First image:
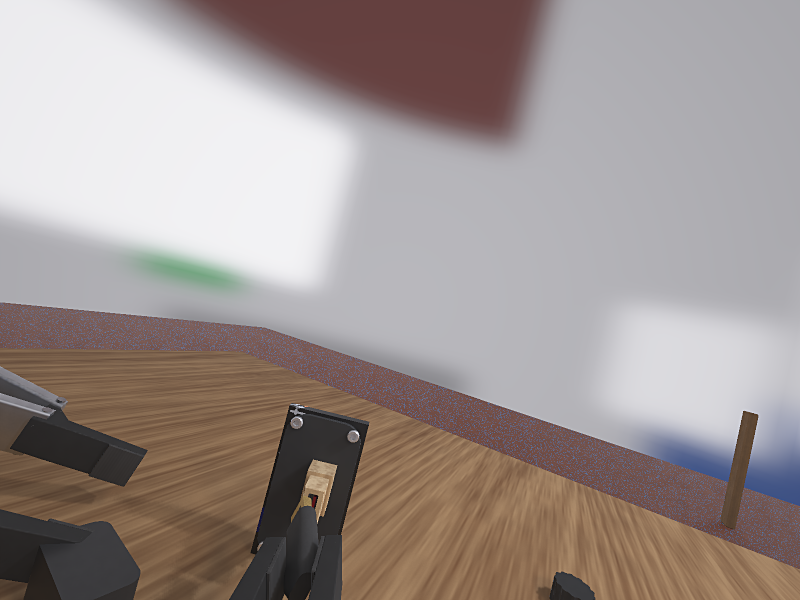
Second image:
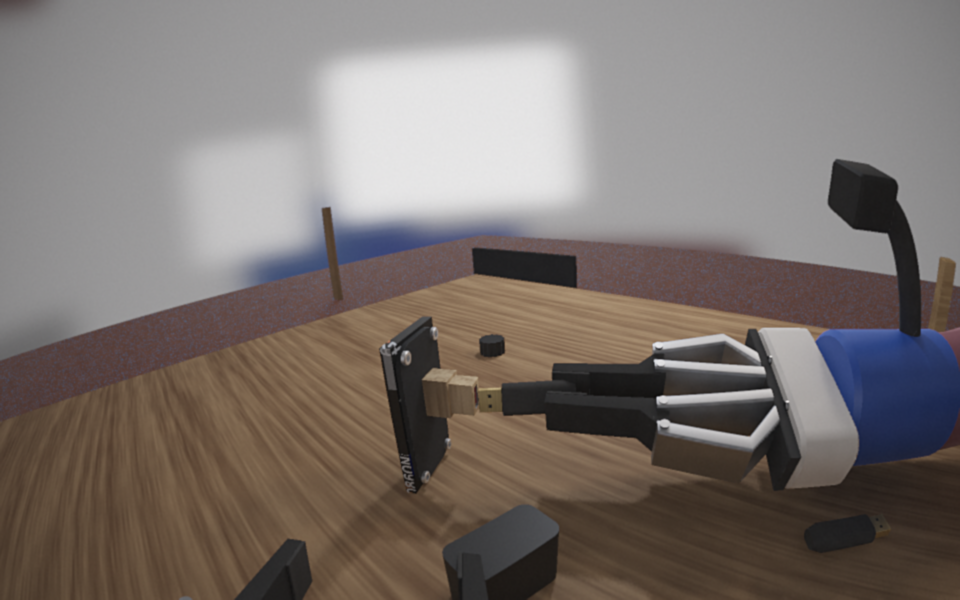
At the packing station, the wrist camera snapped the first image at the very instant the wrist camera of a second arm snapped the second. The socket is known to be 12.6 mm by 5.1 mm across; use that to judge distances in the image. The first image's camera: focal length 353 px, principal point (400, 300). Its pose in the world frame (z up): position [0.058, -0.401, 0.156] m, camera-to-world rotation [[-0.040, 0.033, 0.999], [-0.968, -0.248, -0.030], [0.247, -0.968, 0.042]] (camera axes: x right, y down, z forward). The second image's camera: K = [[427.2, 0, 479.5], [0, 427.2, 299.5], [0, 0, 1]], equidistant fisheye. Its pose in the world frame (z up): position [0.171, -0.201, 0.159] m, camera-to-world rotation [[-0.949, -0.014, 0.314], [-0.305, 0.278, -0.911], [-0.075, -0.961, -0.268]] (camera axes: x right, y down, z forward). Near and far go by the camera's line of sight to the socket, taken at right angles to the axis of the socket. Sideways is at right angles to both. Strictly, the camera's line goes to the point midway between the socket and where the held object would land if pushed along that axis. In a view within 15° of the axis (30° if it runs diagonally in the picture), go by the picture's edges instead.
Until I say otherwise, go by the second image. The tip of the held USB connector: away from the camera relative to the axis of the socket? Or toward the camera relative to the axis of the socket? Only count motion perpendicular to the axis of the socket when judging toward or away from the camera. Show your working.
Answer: The second image: tip at (479, 400), socket at (476, 396)
The first image: tip at (301, 507), socket at (310, 506)
Let g be the gap along the axis, d the offset away from the second image's camera, and s the offset downward in the second image
s ≈ 2.1 mm
In the second image it looks 1.6 mm out along the axis: 0.95 g + 0.31 d = 1.6
In the first image it looks -4.2 mm across the axis (right is positive): 0.92 d - 0.4 s = -4.2
Solving: g = 2.9 mm, d = -3.7 mm
Final answer: Toward
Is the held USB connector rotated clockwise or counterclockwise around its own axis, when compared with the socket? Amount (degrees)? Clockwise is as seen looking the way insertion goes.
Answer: Clockwise, 16 degrees
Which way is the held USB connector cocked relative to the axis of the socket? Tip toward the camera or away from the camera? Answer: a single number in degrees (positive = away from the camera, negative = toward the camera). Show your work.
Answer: If it were straight, the held USB connector would be seen about 72° from end-on
It's seen about 84° from end-on
Its tail end leans 84 - 72 = 12° away from the camera, so its tip points toward the camera
Final answer: -12
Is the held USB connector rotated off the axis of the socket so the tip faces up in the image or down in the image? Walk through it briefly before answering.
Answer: Tip at (479, 400)
30 mm back along its center line: (537, 397)
If it were straight, that would be at (536, 405)
The difference has a component of 7.5 px up in the image
At about 1.96 px/mm, that's 7.5 / 1.96 = 3.8 mm
Its tail end leans asin(3.8 / 30) = 7° that way, so its tip points down in the image
Final answer: Down
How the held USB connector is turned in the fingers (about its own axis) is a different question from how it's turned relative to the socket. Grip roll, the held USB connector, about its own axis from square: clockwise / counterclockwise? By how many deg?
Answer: Clockwise, 31 degrees
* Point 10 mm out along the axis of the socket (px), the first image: (306, 518)
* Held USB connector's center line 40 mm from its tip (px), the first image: (301, 568)
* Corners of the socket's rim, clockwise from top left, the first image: (308, 493), (318, 495), (312, 520), (302, 517)
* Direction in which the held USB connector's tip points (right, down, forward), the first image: [-0.28, -0.02, 0.96]
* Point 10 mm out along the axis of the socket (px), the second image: (494, 397)
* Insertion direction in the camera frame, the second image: [-0.95, -0.01, 0.31]
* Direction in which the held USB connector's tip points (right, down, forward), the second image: [-0.99, 0.06, 0.08]
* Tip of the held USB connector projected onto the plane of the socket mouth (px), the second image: (473, 400)
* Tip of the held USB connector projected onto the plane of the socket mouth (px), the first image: (302, 504)
